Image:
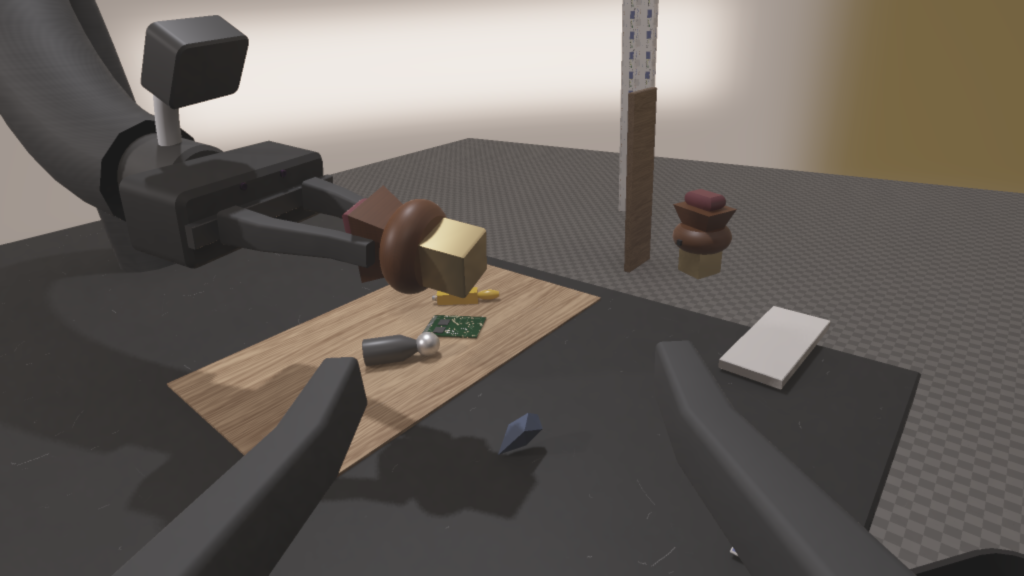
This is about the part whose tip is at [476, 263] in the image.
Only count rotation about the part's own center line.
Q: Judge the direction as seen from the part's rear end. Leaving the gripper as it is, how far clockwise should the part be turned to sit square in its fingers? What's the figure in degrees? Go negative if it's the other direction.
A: -14
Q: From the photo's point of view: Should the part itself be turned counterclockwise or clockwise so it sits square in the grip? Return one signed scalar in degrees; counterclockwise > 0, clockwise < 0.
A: -14
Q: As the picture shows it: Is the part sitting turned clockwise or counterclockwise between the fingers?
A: Counterclockwise
